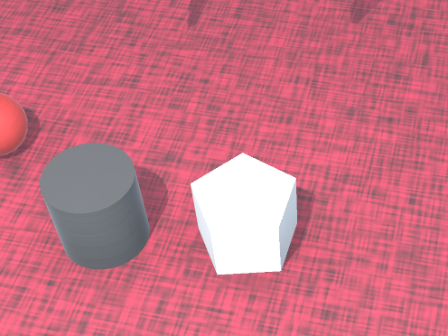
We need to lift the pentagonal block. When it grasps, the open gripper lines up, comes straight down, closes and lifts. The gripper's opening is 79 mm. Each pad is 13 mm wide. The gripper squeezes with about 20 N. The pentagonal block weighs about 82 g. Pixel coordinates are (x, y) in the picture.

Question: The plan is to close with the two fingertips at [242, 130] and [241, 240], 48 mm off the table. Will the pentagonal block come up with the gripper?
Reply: No.
